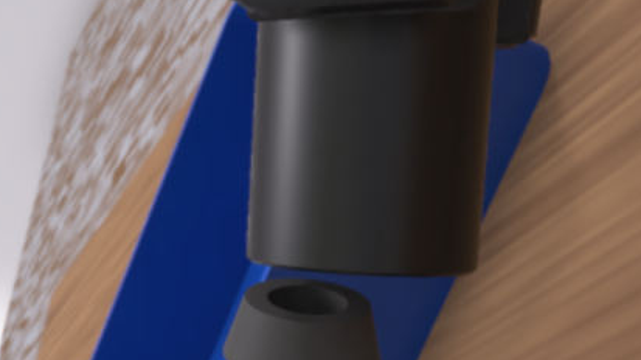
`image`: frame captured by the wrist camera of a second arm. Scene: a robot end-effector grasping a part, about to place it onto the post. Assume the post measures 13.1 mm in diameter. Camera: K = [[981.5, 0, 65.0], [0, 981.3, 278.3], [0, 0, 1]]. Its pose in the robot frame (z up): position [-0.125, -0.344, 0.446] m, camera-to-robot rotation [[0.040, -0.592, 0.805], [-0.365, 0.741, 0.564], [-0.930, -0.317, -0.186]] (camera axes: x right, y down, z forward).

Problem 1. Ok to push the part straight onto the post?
Not yet. Swing the part's rear end 2.7° right and 13.6° closer to the camera, pivoting on its leading end. Shift the part 3.7 mm left. Then guide it straight on.
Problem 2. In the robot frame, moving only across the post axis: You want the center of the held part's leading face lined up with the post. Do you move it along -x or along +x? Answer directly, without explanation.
+x
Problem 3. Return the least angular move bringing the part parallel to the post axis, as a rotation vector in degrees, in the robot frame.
[-1, -5, -13]
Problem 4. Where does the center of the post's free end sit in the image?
(307, 299)
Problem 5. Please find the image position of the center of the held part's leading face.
(358, 264)
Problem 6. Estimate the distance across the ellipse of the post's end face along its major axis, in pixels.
127 px
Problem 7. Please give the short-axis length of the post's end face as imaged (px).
44 px
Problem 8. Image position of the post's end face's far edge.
(310, 279)
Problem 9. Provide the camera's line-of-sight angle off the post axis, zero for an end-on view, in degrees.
69.1°
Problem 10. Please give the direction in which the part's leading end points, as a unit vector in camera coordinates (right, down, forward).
[-0.03, 0.99, 0.12]
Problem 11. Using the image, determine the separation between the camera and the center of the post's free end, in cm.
8.4 cm
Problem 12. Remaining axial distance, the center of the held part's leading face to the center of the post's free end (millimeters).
3.5 mm
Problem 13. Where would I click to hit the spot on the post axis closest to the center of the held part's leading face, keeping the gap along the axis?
(311, 260)
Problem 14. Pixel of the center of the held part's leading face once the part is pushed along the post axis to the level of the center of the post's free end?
(353, 304)
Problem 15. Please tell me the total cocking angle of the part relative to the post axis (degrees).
13.8°
